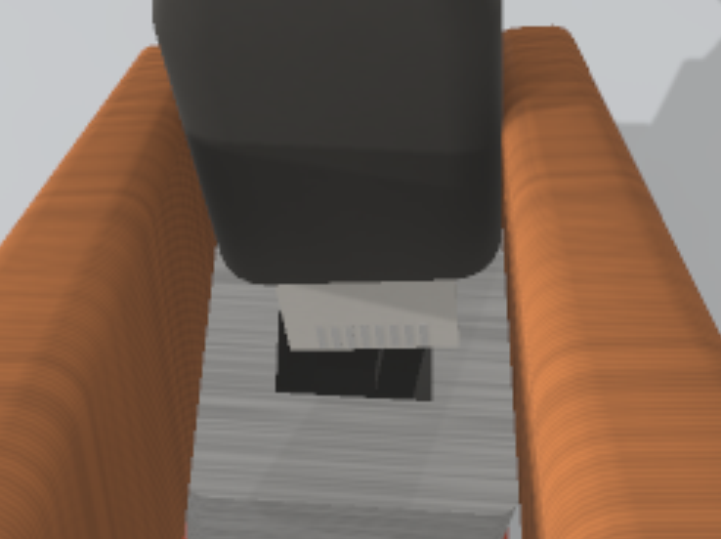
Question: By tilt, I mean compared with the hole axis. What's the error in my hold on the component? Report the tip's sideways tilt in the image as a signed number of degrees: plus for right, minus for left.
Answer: 8°

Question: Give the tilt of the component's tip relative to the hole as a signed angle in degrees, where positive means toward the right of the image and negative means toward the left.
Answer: +8°

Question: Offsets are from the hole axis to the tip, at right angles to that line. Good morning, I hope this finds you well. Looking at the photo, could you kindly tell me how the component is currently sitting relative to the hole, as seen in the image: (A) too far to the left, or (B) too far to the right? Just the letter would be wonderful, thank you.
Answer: B

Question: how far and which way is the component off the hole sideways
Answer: 0.8 mm right

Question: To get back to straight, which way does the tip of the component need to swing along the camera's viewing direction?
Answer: Toward the camera

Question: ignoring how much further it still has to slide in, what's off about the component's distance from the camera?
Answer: it's too close

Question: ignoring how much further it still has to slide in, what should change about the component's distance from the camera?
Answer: make it farther

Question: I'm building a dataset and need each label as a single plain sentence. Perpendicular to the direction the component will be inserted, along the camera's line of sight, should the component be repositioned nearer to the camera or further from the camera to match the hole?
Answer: It should be repositioned further from the camera.
